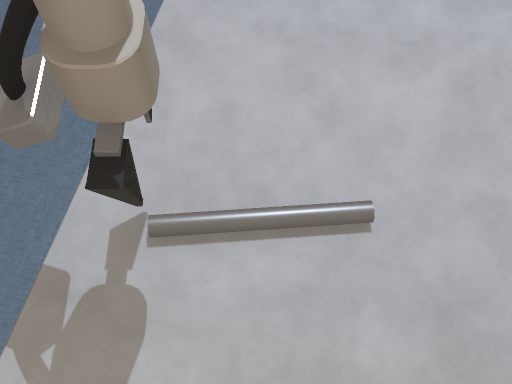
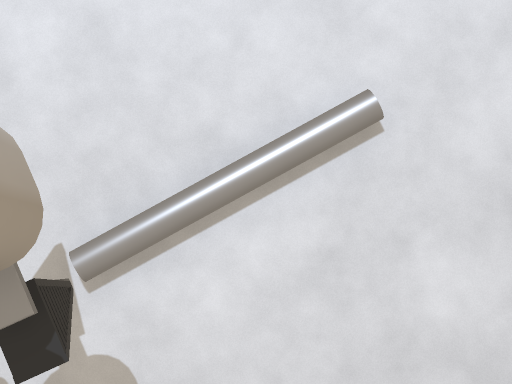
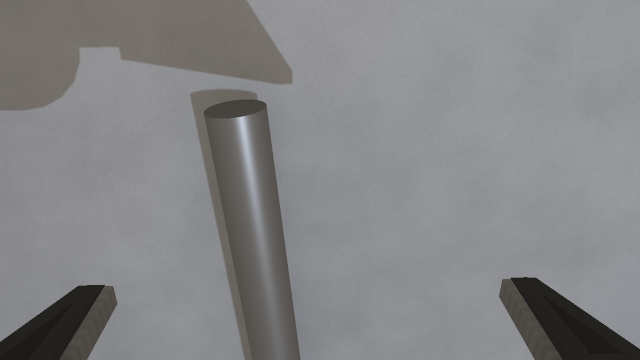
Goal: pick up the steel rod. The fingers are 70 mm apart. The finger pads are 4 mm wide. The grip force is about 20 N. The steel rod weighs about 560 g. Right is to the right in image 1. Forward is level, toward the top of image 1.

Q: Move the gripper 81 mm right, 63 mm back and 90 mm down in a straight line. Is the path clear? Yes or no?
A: No
